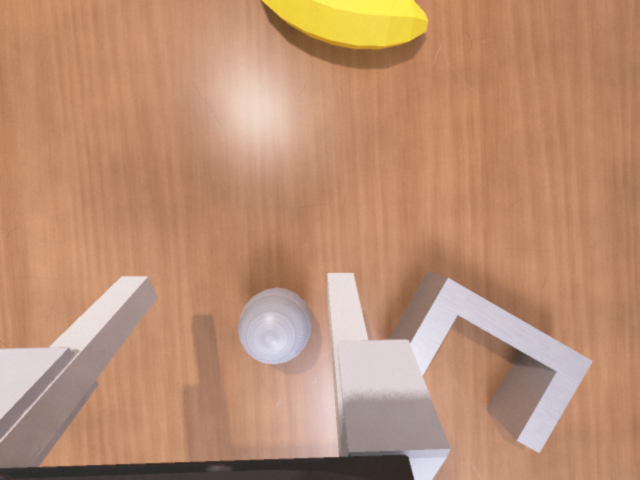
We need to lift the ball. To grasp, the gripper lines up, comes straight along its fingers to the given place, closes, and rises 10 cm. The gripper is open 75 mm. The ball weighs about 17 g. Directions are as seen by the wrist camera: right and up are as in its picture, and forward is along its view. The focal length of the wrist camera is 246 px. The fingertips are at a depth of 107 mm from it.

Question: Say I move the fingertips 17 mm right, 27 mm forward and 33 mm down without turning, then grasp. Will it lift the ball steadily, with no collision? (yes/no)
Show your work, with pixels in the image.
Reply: Open fingertips: (219, 337) and (357, 334)
Their height above the table: 15 mm
Way in: clear.
The fingers overlap it by 18 mm from their tips.
Width at the pads: 36 mm
Once gripped, the pads press on it about 10° from head-on.
Weight: about 17 g
Center of mass: (276, 324)
The pads can hold that.
Answer: yes
